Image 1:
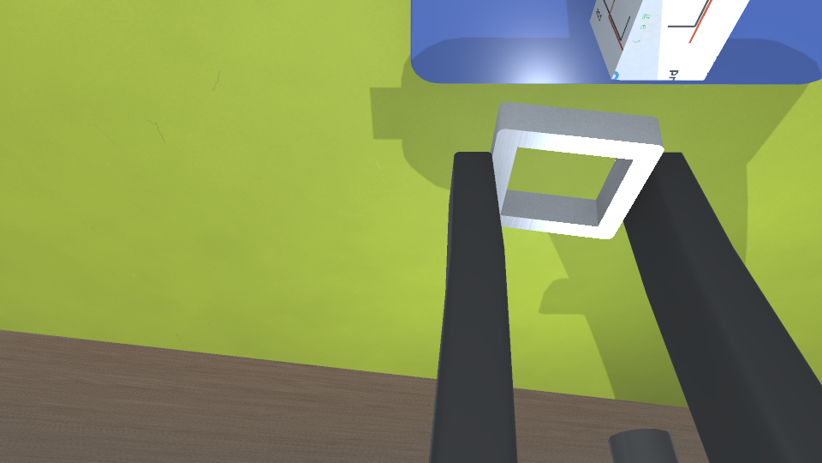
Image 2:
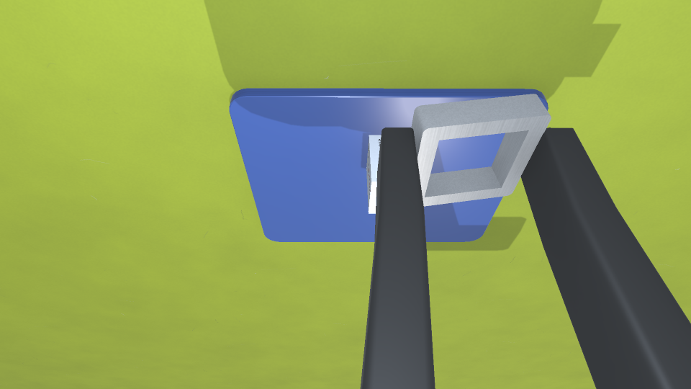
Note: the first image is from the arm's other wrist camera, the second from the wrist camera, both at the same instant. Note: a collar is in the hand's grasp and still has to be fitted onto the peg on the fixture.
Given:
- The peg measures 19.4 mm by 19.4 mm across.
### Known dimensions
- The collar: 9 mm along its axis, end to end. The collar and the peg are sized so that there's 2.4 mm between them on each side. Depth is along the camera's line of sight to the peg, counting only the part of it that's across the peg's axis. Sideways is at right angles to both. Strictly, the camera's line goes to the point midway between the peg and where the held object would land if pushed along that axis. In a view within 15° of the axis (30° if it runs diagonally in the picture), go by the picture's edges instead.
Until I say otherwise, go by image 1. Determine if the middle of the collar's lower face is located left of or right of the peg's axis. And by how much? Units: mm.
29.8 mm left

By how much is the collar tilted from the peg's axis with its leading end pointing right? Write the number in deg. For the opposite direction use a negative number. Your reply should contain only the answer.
8

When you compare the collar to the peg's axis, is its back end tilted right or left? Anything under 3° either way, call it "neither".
Left

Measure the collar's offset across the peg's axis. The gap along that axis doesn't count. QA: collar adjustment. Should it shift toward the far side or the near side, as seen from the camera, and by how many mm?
Near side, 18.6 mm

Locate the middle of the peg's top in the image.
(677, 38)

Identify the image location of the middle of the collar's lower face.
(560, 162)

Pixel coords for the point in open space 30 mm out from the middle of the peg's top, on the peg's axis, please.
(736, 149)

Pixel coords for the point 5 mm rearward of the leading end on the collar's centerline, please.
(560, 178)

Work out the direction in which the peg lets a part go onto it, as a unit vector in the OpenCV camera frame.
[-0.01, -0.81, 0.59]

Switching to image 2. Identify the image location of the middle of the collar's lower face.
(463, 144)

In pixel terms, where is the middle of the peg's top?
(397, 198)

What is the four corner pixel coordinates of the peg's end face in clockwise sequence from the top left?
(371, 181), (429, 181), (420, 213), (368, 213)

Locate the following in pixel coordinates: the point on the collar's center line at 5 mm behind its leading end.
(468, 156)

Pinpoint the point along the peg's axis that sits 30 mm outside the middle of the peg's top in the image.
(404, 276)

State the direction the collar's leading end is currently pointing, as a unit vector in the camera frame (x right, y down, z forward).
[-0.16, -0.79, 0.60]

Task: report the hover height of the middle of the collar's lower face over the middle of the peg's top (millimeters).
2.9

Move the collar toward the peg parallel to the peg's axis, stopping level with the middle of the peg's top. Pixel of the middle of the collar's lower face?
(461, 136)

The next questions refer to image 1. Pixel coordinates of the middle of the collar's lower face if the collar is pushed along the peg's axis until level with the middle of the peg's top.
(557, 153)

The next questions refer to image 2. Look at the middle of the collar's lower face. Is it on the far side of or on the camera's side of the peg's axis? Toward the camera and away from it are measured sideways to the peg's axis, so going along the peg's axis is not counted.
Camera's side
